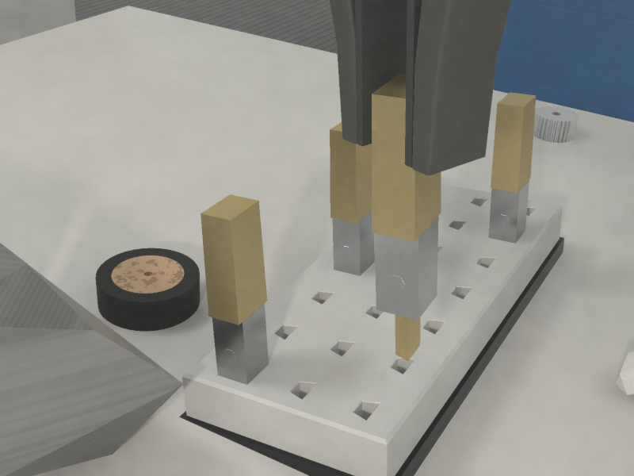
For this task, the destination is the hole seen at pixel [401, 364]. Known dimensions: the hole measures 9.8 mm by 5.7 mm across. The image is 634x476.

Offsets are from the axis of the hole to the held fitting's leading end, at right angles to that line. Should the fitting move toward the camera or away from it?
away

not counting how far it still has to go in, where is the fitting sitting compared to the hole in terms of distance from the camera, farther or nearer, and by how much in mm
nearer, 46 mm

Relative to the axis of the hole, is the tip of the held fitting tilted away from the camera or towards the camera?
Away

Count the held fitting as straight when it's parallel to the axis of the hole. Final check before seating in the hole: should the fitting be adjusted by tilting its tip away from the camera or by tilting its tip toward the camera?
It should be adjusted by tilting its tip 2° toward the camera.

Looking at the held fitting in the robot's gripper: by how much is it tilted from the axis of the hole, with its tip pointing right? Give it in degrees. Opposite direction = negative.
1

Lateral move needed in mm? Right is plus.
-2 mm

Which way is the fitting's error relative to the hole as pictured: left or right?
Right

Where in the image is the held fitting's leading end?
(406, 351)

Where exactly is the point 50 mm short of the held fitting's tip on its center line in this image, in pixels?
(406, 195)

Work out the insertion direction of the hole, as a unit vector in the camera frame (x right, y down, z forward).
[0.03, 0.89, 0.45]

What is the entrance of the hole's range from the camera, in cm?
31.8 cm

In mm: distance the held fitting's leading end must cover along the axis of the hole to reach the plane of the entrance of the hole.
36 mm

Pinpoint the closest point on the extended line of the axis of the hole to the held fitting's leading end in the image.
(402, 273)

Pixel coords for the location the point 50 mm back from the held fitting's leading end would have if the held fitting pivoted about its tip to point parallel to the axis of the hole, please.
(409, 192)

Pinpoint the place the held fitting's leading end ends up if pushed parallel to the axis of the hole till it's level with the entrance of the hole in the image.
(405, 450)
